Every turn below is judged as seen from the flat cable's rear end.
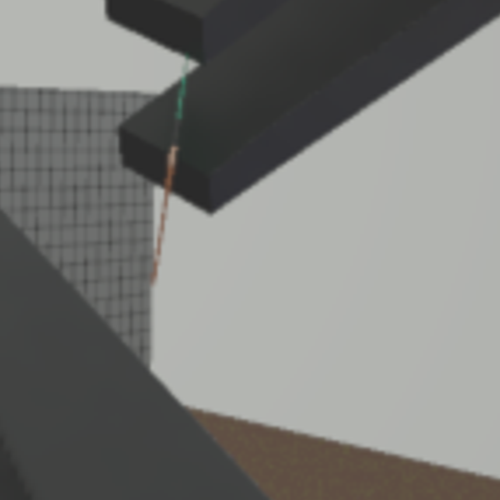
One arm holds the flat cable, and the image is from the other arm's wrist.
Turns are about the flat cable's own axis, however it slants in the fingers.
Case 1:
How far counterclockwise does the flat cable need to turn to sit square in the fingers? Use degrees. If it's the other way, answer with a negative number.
-9
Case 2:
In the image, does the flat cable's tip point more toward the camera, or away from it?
toward
